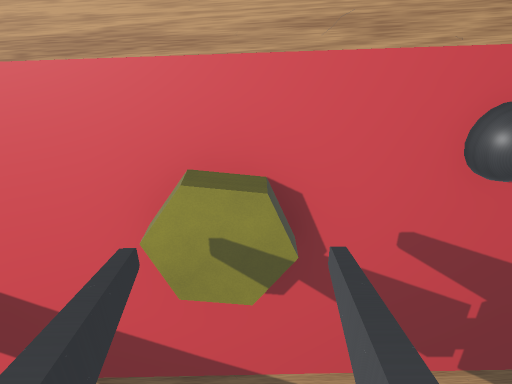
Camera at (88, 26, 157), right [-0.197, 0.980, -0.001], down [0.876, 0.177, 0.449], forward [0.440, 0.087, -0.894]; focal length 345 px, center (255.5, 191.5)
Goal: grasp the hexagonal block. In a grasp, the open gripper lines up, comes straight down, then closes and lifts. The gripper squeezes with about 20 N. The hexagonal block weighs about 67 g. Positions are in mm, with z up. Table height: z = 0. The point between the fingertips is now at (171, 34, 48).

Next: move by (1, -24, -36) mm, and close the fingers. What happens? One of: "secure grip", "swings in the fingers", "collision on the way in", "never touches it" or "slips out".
collision on the way in

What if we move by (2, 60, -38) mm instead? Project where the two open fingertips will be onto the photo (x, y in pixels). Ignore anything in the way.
(280, 232) and (427, 231)
